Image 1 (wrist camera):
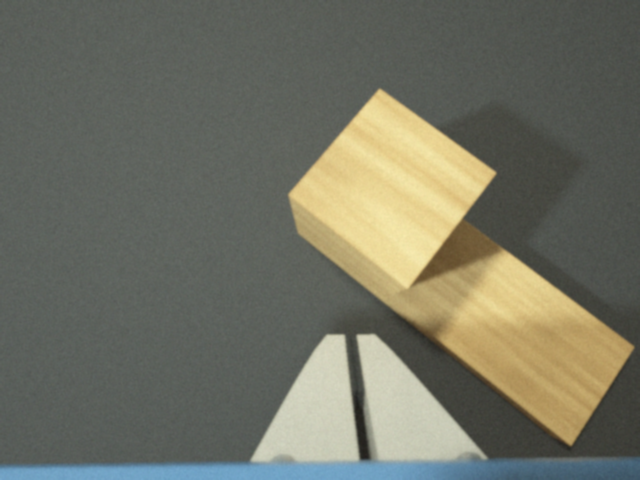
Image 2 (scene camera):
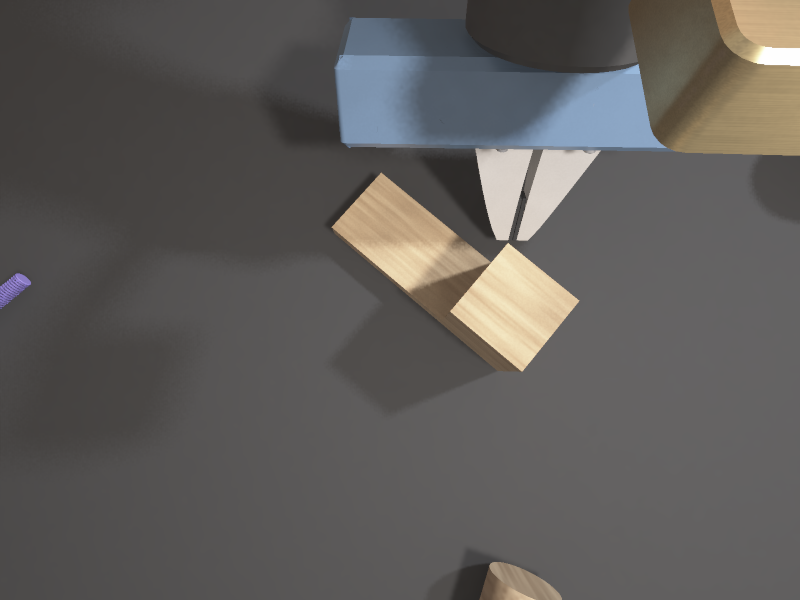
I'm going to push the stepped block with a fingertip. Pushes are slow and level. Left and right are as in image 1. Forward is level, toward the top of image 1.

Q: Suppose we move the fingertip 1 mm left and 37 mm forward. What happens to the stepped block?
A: It slides, and turns clockwise by about 15° (seen from above).
